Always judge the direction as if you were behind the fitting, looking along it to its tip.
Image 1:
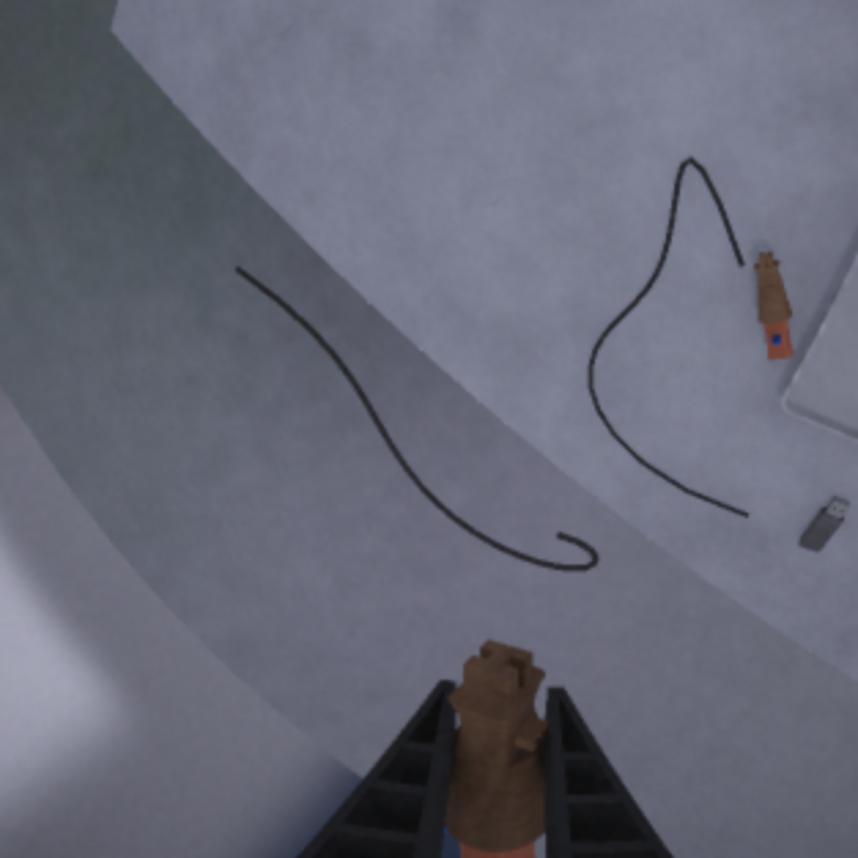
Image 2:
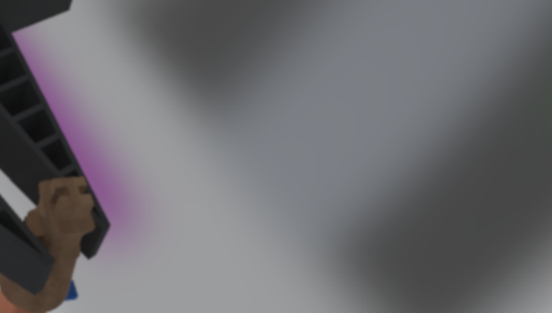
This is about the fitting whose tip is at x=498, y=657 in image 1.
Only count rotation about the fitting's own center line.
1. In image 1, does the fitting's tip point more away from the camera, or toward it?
toward
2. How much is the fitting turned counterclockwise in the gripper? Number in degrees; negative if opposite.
+25
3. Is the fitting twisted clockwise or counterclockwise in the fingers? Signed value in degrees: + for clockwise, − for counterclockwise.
-25
